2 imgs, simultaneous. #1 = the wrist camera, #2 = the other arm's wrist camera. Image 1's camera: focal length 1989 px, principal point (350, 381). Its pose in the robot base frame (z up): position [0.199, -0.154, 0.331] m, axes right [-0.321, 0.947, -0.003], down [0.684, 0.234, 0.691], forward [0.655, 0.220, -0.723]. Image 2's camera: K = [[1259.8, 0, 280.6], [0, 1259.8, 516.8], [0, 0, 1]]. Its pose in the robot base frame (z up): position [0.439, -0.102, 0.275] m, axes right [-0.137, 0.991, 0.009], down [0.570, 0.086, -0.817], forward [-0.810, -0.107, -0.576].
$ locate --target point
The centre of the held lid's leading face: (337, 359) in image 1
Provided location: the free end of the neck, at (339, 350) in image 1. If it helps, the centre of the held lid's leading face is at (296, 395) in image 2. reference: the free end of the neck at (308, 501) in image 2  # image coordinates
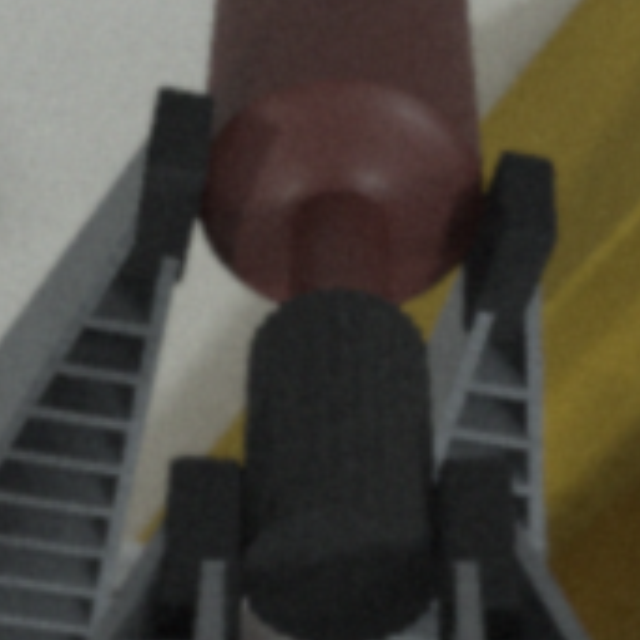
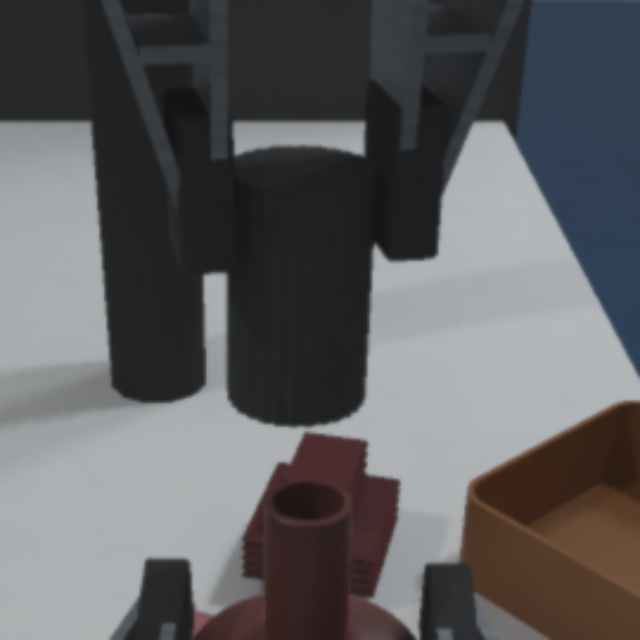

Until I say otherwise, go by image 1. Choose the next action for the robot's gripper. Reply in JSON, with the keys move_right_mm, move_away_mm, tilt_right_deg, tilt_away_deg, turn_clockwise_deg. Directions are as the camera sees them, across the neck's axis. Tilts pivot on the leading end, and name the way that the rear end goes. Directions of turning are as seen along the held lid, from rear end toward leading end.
{"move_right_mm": 0.1, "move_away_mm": 7.3, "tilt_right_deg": -1, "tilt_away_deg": 0, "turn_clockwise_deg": 0}
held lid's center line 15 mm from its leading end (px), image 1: (339, 477)
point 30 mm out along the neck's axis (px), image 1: (337, 585)
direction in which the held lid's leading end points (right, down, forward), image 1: [-0.01, -0.66, 0.76]
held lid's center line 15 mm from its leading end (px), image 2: (299, 271)
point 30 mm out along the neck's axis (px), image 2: (312, 250)
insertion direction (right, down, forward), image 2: [0.00, 0.84, 0.54]
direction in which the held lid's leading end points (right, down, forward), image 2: [-0.01, 0.84, 0.53]
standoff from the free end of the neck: 9.9 mm
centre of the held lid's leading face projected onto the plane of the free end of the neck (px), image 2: (295, 469)
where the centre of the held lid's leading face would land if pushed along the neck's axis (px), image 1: (338, 288)
